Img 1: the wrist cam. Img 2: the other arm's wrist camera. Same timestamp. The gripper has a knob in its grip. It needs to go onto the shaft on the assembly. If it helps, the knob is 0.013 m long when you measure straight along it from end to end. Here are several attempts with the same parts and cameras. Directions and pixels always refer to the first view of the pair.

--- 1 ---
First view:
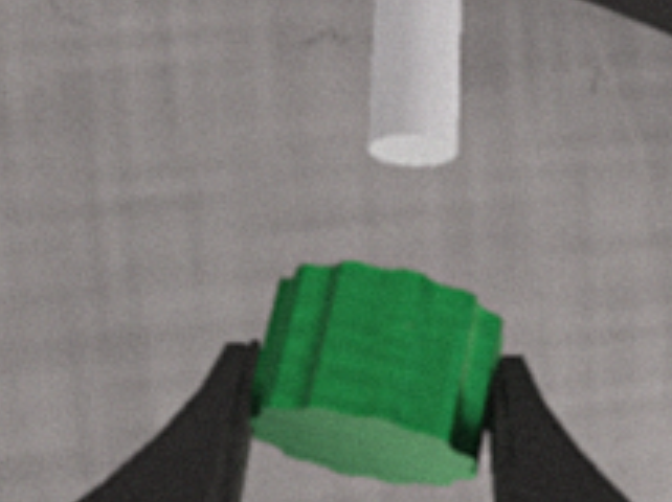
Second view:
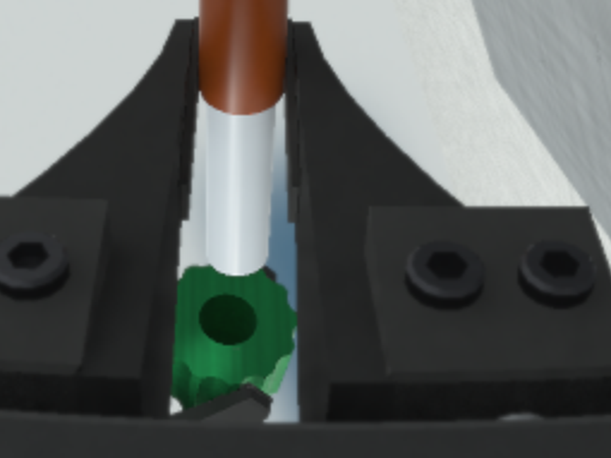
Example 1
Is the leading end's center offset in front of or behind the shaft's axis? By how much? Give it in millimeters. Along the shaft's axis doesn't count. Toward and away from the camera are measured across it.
1 mm in front
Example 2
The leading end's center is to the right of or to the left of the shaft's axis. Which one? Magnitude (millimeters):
1 mm left
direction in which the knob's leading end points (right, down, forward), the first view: [0.21, -0.93, 0.30]

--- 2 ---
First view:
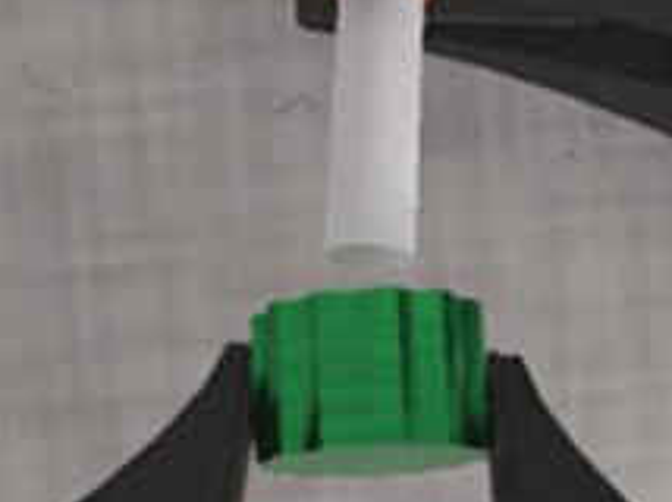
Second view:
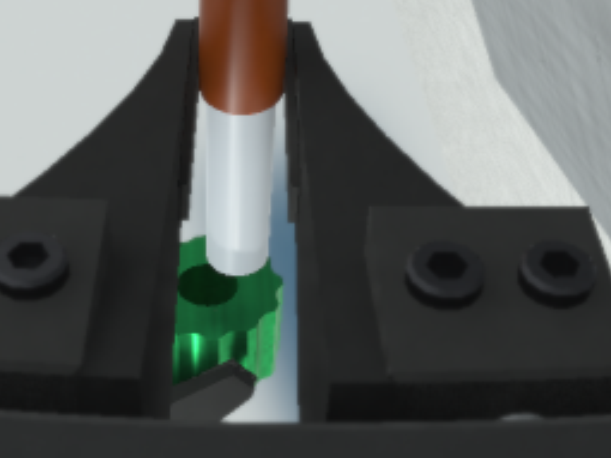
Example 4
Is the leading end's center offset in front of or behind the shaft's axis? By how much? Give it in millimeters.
4 mm in front
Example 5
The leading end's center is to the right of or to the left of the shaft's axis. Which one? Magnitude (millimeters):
0 mm
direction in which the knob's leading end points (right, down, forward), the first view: [-0.05, -0.98, 0.18]

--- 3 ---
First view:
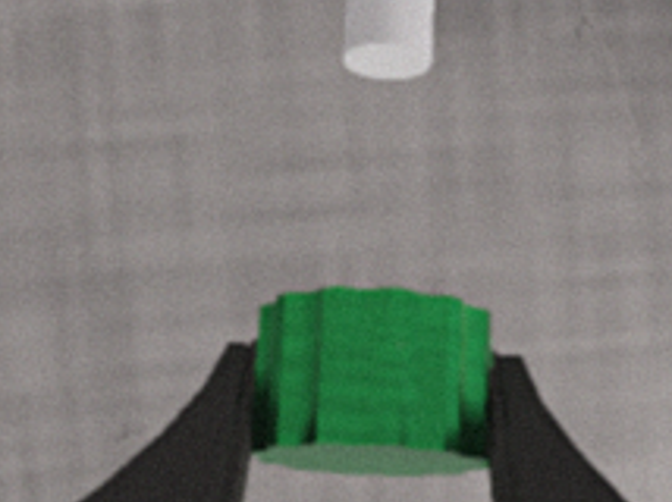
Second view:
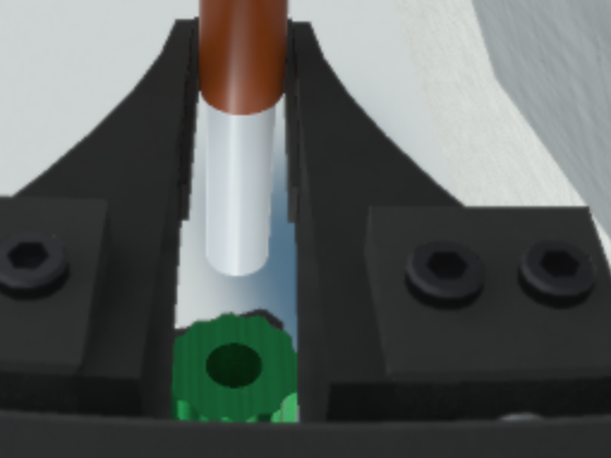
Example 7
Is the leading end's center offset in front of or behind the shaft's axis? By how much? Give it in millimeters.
0 mm
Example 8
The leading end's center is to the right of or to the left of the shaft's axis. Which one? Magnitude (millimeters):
0 mm
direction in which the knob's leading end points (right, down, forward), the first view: [0.05, -0.98, 0.19]

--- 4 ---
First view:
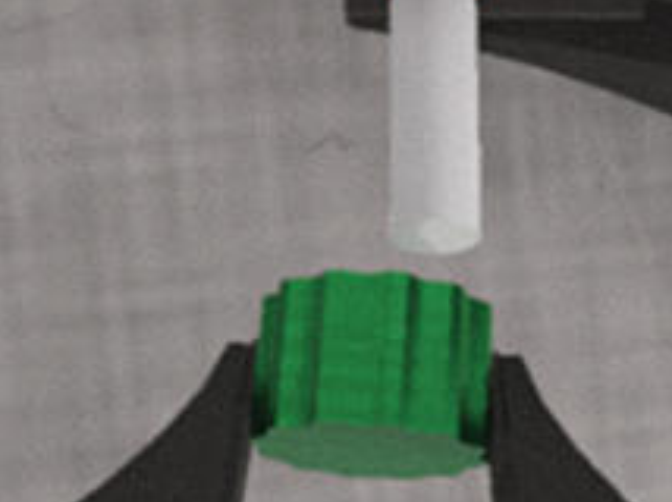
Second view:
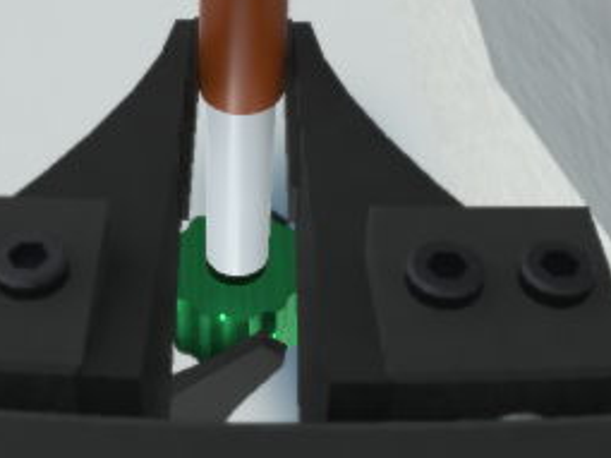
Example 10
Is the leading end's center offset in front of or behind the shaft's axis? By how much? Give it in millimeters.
0 mm
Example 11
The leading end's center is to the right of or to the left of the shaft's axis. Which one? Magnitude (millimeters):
5 mm left
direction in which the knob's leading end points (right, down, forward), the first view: [0.07, -0.96, 0.28]
